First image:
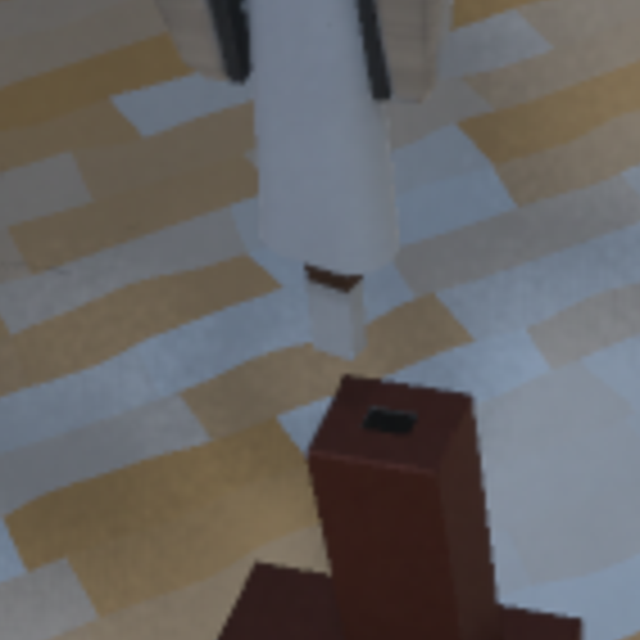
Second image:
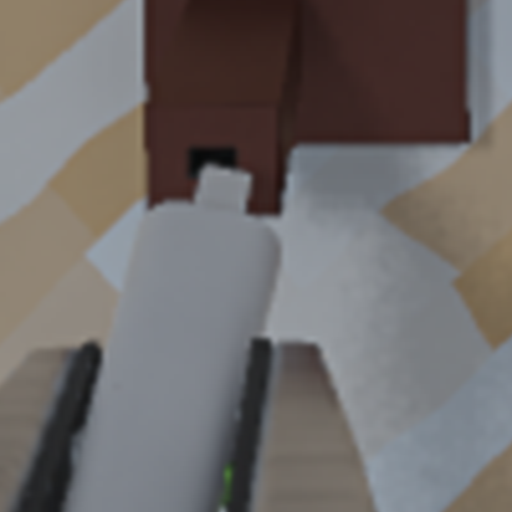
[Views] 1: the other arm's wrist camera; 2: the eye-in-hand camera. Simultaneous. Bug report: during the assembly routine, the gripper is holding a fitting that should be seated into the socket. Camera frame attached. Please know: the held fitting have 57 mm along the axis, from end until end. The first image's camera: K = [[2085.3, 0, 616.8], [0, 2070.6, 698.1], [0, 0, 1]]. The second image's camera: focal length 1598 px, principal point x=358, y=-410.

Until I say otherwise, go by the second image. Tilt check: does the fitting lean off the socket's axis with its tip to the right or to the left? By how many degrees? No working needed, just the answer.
0°
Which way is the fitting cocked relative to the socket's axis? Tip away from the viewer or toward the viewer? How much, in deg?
Toward, 7°
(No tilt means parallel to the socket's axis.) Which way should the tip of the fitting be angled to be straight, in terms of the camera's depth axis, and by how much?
Away from the camera, 7°
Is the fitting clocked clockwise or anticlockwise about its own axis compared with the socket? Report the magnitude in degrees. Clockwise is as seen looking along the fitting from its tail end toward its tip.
Unclear from this view: probably between 19° clockwise and 9° anticlockwise. I'd look again from closer, or from another side.
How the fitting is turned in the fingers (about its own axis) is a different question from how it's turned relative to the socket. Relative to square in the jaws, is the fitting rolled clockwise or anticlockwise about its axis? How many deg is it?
Unclear from this view: somewhere between 25° clockwise and 3° anticlockwise. I'd look again from closer, or from another side.
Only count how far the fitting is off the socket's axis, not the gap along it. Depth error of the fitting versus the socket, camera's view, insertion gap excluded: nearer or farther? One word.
nearer
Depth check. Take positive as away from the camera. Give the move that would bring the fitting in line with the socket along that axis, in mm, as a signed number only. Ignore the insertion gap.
+3
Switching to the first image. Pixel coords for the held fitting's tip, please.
x=340, y=348
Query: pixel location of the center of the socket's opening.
x=389, y=421
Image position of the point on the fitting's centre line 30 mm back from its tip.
x=316, y=75
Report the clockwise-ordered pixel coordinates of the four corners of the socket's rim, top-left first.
x=371, y=407, x=416, y=415, x=407, y=434, x=362, y=427
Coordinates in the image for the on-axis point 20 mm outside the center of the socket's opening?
x=364, y=273
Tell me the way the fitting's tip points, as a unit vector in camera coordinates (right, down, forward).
[-0.03, 0.68, 0.73]
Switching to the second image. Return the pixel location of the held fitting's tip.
x=226, y=181
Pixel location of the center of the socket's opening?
x=212, y=162
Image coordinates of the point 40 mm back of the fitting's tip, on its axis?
x=155, y=455
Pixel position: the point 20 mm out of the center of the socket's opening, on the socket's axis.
x=190, y=245
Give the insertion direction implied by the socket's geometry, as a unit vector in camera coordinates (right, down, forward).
[0.01, -0.02, 1.00]
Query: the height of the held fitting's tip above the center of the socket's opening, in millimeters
12 mm
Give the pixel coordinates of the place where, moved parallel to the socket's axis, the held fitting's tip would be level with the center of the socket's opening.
x=237, y=135
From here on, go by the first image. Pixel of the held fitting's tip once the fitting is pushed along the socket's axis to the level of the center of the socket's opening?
x=356, y=436
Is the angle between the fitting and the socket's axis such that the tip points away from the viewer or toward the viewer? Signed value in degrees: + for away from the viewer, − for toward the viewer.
-5
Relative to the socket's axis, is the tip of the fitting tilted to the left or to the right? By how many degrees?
Left, 5°
